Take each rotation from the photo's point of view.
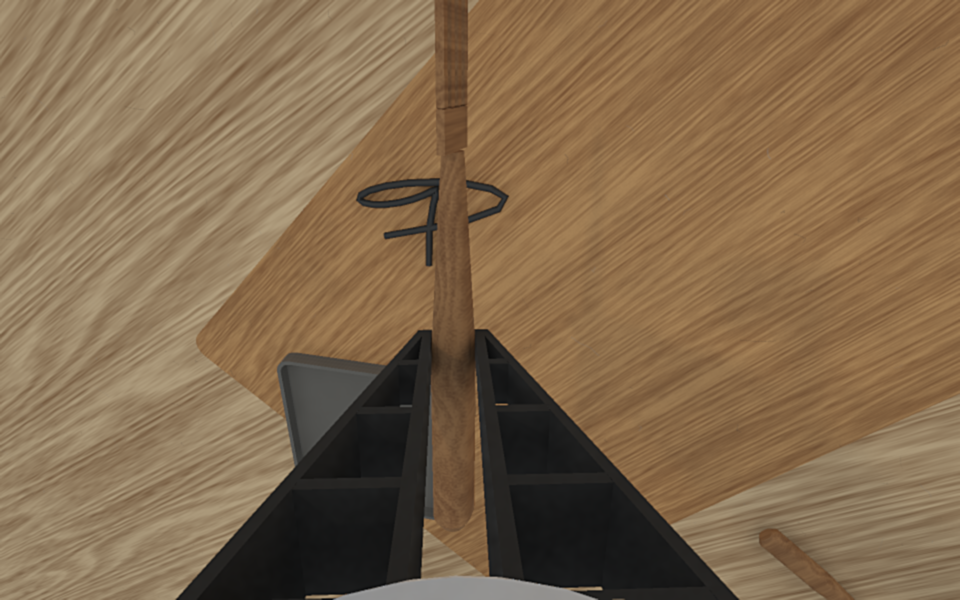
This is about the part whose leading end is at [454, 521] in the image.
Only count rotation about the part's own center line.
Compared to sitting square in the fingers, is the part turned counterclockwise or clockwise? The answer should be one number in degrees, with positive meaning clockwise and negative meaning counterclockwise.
17
